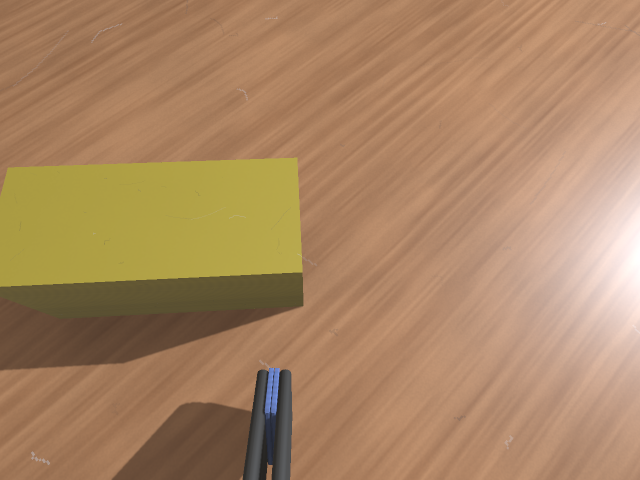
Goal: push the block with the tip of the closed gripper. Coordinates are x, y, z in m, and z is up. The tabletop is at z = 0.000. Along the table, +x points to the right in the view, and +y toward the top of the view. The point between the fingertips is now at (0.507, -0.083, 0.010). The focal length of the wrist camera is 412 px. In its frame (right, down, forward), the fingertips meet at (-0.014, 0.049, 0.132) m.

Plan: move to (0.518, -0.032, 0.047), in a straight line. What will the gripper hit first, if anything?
The block

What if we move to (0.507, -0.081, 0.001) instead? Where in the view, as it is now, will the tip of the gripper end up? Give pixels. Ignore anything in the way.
(277, 388)

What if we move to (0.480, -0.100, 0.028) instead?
(165, 460)
